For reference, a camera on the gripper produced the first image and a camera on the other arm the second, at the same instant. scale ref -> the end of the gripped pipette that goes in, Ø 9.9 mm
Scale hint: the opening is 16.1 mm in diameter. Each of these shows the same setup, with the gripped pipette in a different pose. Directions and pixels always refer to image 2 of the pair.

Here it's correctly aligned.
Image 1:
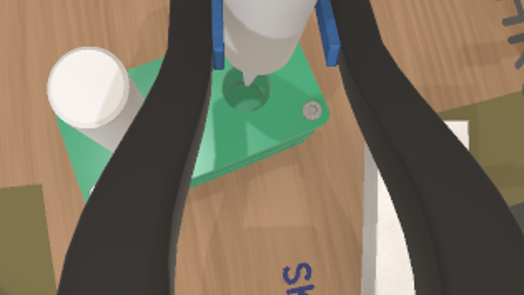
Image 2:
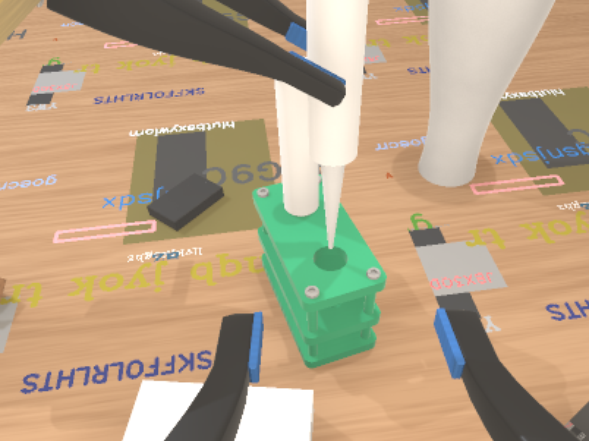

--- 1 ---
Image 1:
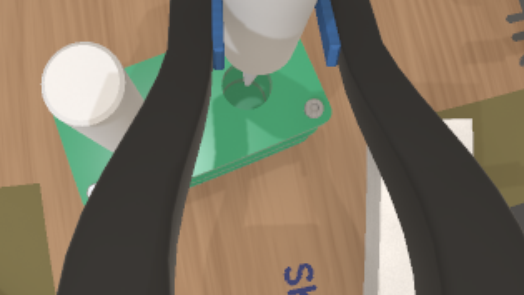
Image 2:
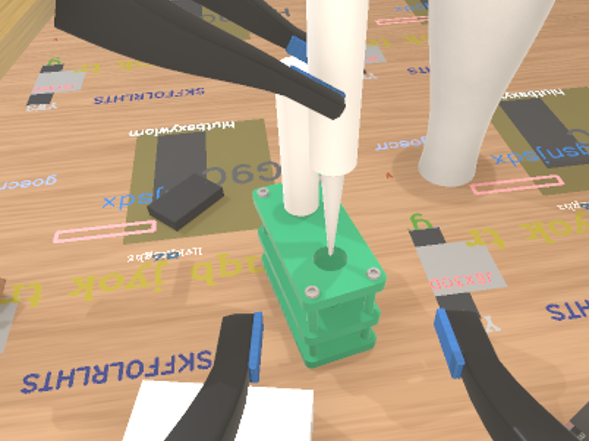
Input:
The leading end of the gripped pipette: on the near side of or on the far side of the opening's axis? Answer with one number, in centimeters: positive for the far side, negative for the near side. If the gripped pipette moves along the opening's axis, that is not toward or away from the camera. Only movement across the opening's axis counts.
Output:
0.0

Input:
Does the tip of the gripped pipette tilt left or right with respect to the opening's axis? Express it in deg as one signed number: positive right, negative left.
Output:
-0.1

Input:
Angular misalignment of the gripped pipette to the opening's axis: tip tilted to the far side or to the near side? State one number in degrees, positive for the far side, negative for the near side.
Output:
0.2

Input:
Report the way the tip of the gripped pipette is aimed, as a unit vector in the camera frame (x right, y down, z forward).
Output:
[0.02, 0.61, 0.80]

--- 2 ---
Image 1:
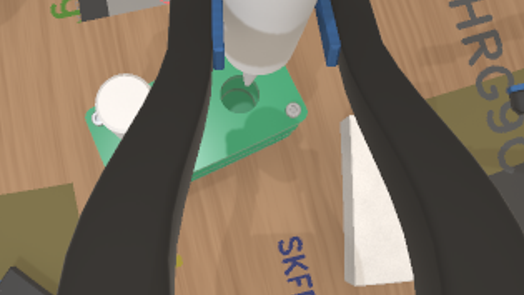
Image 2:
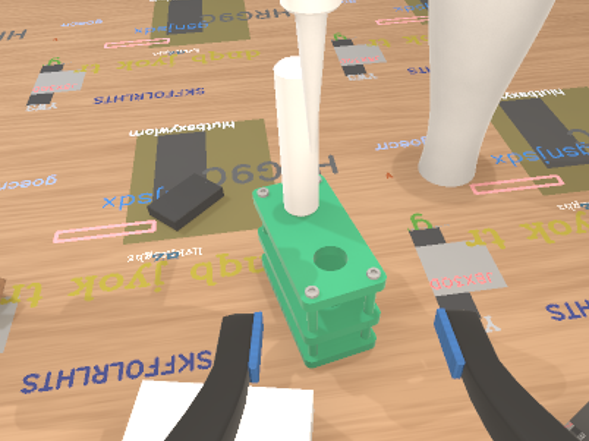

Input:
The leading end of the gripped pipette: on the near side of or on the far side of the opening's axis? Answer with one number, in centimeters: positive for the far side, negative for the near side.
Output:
0.0

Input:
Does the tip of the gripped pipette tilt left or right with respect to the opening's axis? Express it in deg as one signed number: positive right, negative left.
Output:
0.0

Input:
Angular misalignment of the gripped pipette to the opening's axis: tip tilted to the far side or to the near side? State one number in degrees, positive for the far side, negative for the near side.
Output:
0.0

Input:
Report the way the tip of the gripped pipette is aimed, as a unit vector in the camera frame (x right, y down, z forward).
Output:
[0.02, 0.61, 0.79]

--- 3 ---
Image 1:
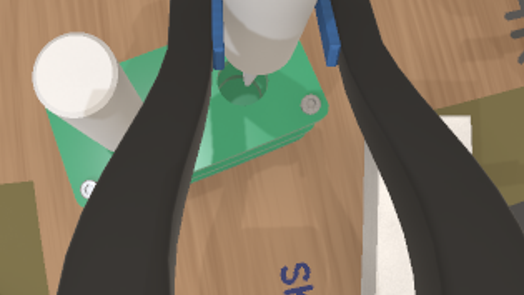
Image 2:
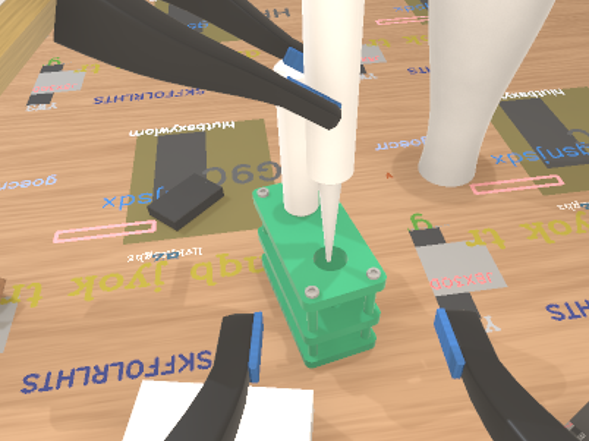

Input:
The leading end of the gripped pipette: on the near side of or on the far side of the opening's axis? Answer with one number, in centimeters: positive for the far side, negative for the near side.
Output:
-0.2

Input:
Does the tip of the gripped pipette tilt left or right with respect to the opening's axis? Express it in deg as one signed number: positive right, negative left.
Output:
0.2

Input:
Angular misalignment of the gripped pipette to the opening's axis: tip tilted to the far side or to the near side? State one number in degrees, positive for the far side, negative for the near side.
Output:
-0.1

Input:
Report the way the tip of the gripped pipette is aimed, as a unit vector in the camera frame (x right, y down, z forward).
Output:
[0.02, 0.61, 0.79]

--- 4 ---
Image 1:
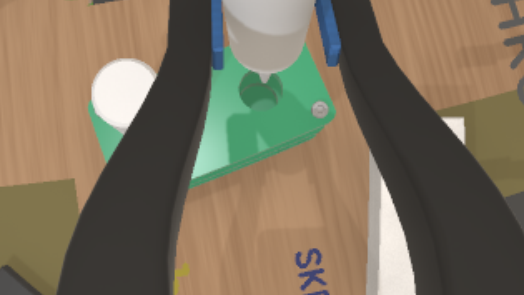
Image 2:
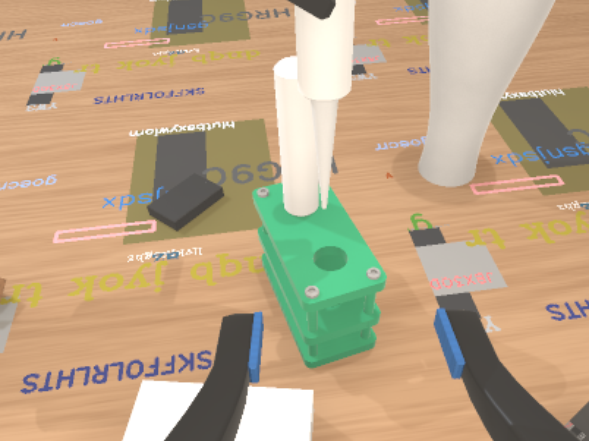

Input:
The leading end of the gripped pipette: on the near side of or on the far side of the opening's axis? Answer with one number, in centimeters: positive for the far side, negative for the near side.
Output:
0.0

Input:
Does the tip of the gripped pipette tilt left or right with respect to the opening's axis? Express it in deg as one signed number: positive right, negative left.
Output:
0.4

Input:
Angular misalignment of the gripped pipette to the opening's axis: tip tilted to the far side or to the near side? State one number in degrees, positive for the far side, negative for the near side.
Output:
-2.3

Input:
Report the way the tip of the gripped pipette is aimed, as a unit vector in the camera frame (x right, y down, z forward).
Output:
[0.03, 0.64, 0.77]

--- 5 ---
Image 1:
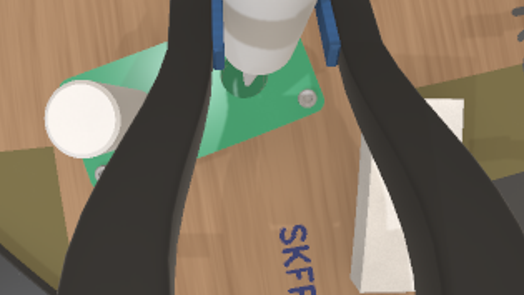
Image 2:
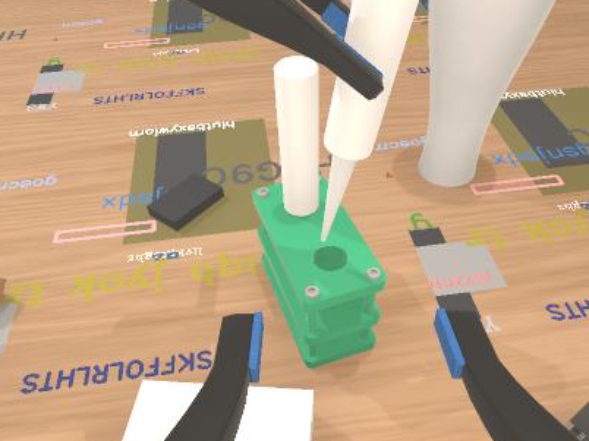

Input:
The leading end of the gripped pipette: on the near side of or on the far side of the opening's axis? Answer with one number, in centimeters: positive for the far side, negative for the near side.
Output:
-0.1

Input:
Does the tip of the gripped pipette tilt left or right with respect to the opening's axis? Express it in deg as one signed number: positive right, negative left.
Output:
-10.1

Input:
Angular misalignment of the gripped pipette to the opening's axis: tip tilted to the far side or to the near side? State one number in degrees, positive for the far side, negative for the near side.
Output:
1.7

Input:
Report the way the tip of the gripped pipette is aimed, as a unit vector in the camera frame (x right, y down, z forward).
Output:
[-0.15, 0.57, 0.81]
